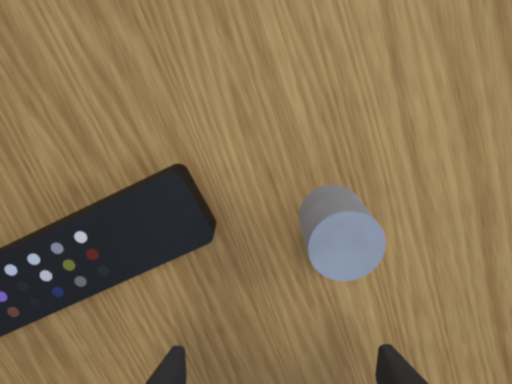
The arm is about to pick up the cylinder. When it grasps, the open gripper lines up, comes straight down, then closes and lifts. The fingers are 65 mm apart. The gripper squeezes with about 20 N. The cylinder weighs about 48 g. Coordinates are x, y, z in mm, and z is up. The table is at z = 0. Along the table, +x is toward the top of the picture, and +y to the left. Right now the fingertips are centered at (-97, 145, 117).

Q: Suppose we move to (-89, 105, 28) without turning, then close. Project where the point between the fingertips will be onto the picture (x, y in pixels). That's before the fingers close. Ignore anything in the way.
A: (342, 231)

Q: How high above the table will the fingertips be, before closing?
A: 28 mm

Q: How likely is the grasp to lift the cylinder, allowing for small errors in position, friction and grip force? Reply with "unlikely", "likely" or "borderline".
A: likely

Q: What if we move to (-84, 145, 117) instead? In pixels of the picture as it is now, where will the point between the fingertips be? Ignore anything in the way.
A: (282, 329)

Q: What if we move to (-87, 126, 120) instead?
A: (339, 343)

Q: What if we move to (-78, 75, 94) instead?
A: (461, 275)

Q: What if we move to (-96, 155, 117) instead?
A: (250, 359)
